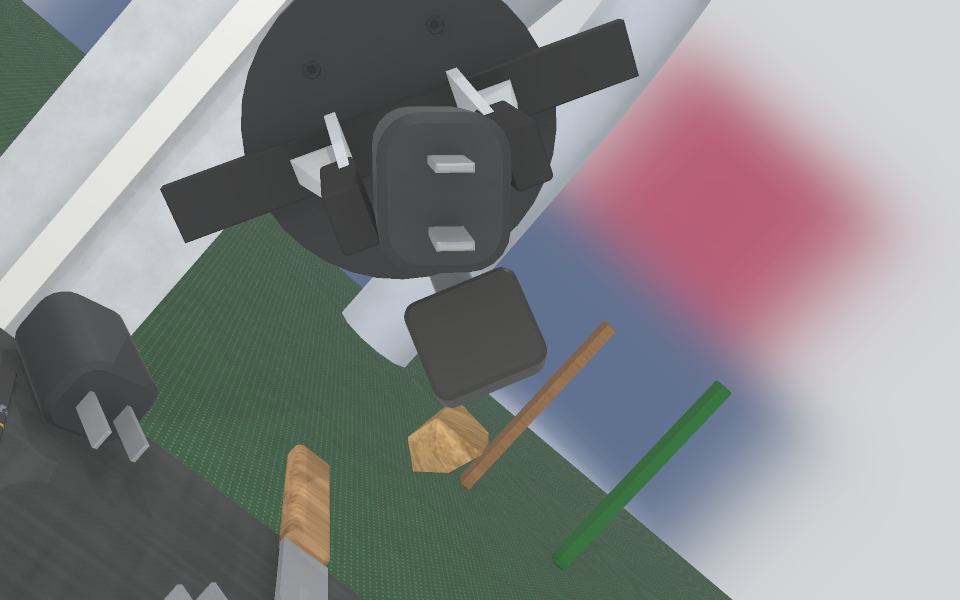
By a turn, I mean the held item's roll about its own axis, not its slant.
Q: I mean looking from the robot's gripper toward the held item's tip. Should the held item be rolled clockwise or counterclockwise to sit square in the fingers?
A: clockwise
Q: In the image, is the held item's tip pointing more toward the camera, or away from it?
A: toward
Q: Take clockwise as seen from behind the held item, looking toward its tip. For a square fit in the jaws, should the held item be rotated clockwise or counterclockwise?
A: clockwise
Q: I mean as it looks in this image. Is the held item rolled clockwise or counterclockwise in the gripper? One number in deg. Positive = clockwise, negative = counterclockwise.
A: 20
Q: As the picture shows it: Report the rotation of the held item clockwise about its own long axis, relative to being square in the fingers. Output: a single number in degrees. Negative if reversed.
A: 20
